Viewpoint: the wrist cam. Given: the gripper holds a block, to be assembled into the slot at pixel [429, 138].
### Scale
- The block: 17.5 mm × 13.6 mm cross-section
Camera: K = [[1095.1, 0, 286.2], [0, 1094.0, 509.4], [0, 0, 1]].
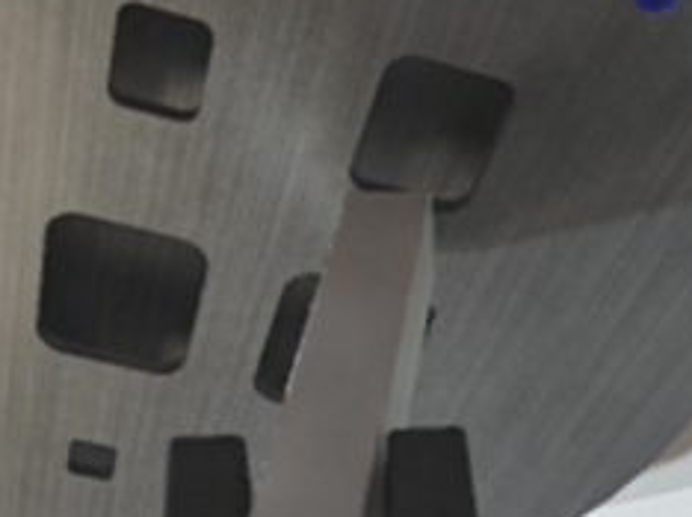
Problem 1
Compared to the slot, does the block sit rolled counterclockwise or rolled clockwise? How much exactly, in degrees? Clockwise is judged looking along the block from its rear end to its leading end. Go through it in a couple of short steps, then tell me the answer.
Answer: Across its leading end, its midline runs from [355, 234] to [428, 236]
Matched to the slot, that would run from [357, 223] to [426, 247]
So it's rolled about 22° counterclockwise
Final answer: counterclockwise, 22°

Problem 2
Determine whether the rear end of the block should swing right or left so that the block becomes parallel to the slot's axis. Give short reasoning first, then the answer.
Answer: Leading end at [392, 235]
50 mm back along its center line: [336, 461]
If it were straight, that would be at [384, 472]
The difference has a component of 47.6 px left
At about 7.48 px/mm, that's 47.6 / 7.48 = 6.4 mm
Its rear end leans asin(6.4 / 50) = 7° that way, so its leading end points right
Final answer: right

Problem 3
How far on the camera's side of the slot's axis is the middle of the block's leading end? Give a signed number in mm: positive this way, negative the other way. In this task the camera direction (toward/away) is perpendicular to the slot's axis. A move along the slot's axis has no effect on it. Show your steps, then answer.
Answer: Leading end at [392, 235], slot at [429, 138]
Gap along the axis ≈ 3.9 mm
Pushed straight in, it lands at [392, 220]
Its miss has a component of 80.9 px away from the camera
Scale that way ≈ 5.36 px/mm
Offset = 80.9 / 5.36 = 15.1 mm
Final answer: -15.1

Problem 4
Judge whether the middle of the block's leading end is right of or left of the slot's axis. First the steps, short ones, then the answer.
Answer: Leading end at [392, 235], slot at [429, 138]
Gap along the axis ≈ 3.9 mm
Pushed straight in, it lands at [392, 220]
Its miss has a component of 35.9 px left
Scale that way ≈ 6.35 px/mm
Offset = 35.9 / 6.35 = 5.7 mm
Final answer: left

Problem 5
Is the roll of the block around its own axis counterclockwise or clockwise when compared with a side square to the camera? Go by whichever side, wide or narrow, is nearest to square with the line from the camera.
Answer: counterclockwise

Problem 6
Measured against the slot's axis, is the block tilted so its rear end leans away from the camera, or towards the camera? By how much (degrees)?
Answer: towards, 2°

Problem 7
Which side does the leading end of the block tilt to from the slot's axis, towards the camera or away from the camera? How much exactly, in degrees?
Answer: away, 2°

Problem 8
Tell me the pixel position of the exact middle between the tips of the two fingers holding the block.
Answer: [317, 477]

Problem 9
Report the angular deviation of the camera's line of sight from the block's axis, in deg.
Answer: 37°

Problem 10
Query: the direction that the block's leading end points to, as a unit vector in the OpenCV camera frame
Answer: [0.21, -0.76, 0.62]

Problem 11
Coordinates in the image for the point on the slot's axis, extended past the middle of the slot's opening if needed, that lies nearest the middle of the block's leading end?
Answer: [429, 154]

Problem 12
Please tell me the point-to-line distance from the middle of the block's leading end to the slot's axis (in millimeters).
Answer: 16.1 mm
